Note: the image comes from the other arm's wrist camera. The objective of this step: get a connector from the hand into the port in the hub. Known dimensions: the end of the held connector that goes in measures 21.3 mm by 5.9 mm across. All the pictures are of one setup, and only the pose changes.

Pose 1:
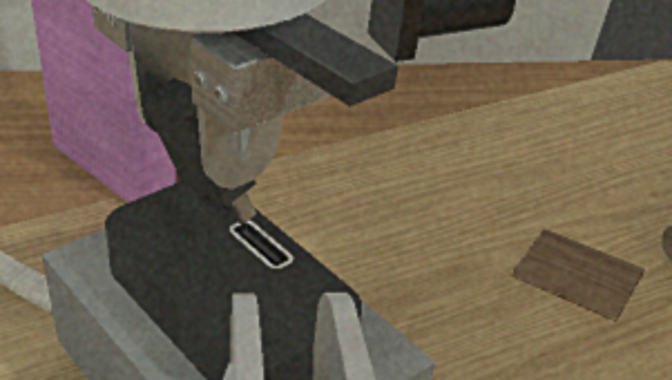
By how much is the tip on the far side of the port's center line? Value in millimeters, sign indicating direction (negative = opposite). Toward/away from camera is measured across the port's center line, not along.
1.1

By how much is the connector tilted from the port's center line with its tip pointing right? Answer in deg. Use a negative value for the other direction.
22
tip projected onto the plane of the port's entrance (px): [229, 240]

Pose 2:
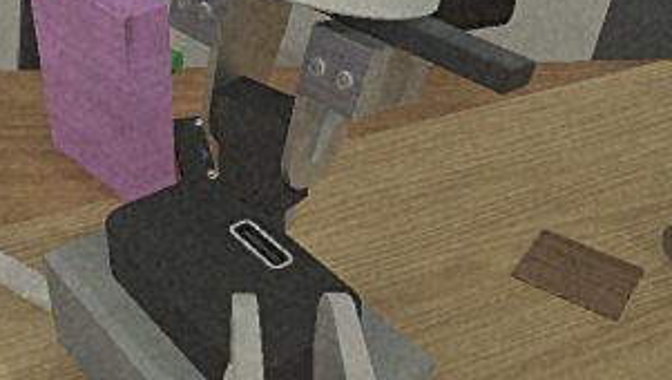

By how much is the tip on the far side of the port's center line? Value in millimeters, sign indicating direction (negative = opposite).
0.1

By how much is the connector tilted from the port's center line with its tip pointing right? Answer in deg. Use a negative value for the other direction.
2
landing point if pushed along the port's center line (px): [261, 243]

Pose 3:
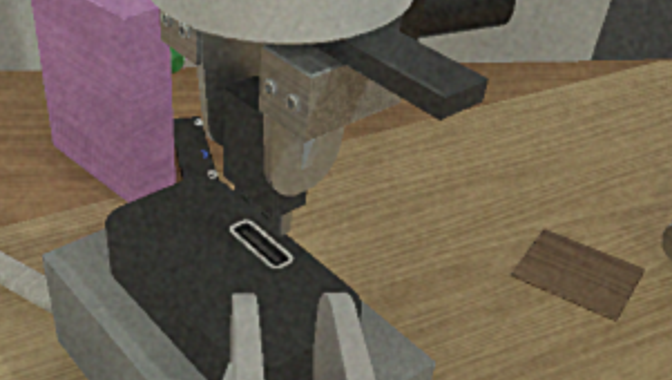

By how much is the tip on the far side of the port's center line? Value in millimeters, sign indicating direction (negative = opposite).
0.0

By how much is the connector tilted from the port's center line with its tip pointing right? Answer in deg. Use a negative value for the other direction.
0
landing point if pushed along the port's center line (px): [260, 243]

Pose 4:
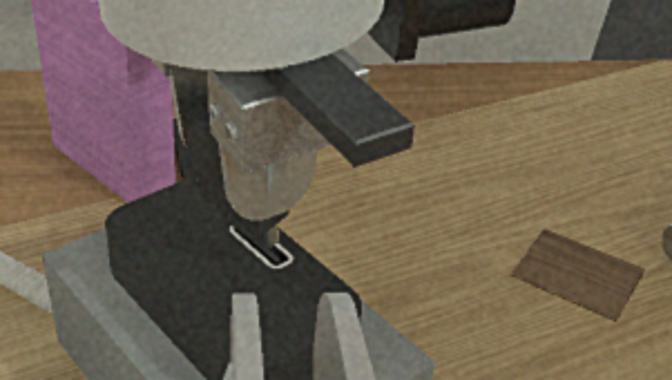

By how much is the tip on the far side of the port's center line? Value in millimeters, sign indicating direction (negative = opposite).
-7.4

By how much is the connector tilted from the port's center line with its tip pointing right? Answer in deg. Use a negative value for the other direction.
8
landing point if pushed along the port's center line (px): [246, 259]

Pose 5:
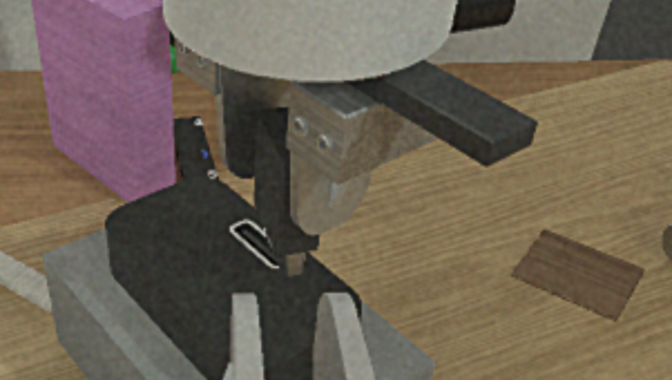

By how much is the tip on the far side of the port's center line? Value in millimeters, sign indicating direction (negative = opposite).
-15.5

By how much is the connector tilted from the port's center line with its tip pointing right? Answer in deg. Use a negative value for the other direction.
0
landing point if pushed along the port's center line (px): [280, 280]

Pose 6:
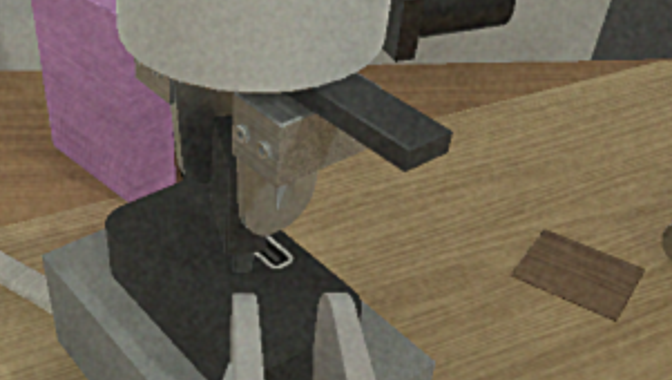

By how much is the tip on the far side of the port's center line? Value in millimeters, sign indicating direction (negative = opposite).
-5.2

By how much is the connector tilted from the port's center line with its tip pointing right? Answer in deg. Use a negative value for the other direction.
-2
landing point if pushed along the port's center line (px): [235, 254]

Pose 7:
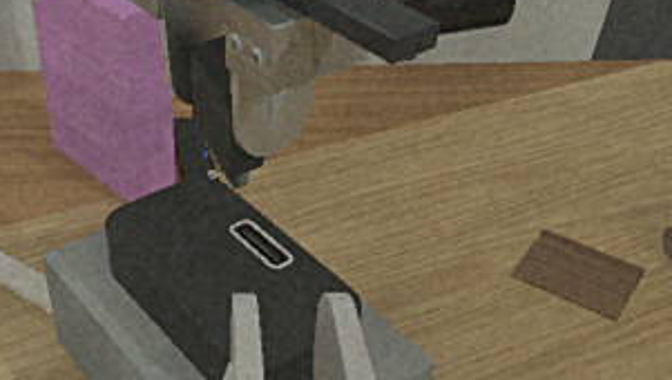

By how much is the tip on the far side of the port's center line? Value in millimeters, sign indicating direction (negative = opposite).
15.8

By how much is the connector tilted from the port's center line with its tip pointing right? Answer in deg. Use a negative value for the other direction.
-1
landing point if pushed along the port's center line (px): [226, 210]

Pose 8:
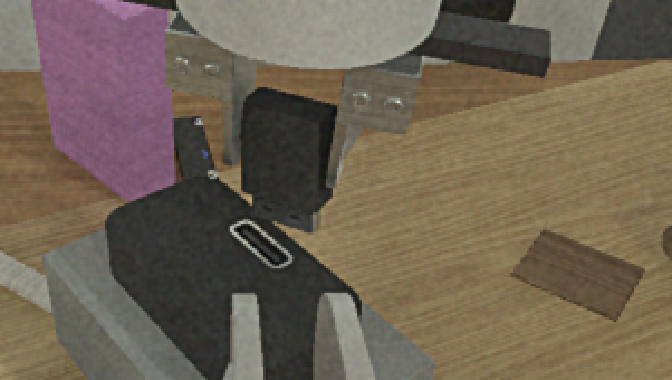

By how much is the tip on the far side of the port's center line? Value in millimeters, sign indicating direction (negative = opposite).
4.3

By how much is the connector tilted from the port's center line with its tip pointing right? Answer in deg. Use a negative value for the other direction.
3
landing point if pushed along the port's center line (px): [284, 236]
